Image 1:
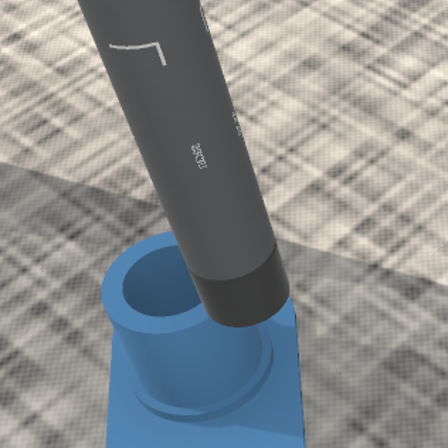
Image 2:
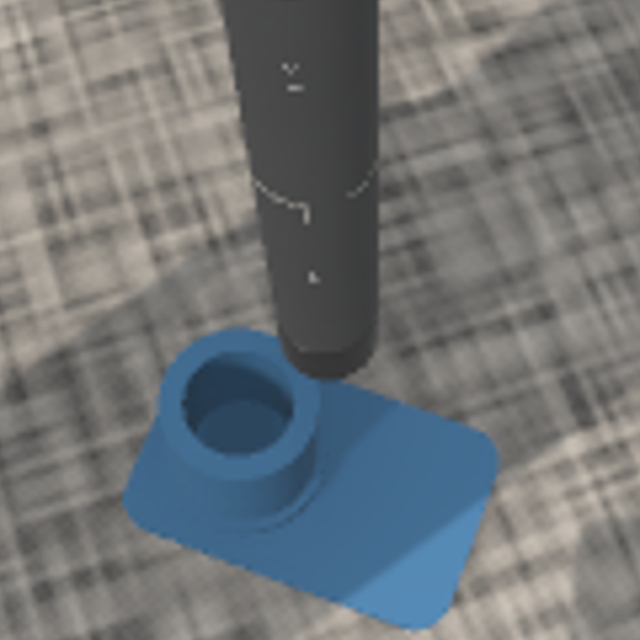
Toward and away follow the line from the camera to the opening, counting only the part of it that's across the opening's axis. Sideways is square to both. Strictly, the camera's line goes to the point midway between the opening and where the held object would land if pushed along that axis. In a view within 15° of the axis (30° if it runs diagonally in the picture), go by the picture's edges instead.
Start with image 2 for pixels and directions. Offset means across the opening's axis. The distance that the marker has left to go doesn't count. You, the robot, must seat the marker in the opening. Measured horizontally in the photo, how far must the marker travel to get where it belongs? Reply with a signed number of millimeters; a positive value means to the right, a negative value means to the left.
-16.3 mm
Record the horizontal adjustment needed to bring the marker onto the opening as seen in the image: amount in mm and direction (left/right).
16.3 mm left
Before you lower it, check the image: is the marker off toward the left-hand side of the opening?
No
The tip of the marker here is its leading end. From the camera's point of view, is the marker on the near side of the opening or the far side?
The far side.
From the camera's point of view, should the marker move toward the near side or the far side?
Toward the near side.
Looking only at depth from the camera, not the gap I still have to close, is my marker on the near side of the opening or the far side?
It's on the far side.
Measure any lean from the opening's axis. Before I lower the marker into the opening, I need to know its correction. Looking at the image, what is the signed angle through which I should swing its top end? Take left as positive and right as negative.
-3°
